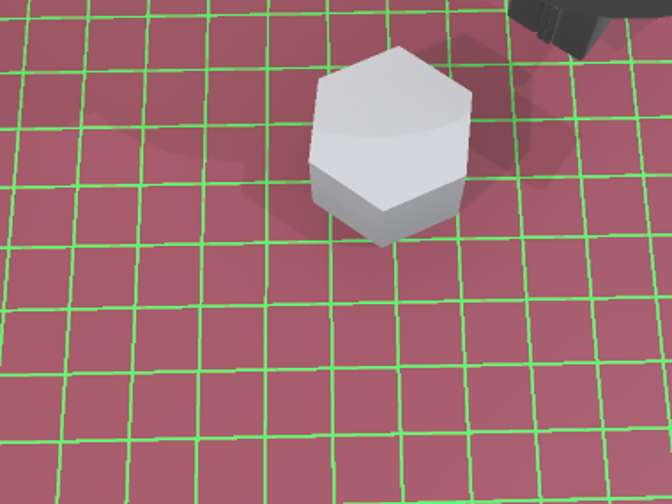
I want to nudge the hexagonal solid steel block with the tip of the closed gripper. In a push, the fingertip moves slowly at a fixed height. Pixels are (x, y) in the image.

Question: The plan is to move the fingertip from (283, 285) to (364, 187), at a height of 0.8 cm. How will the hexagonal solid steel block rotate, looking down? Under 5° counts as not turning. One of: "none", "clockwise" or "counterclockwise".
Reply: none
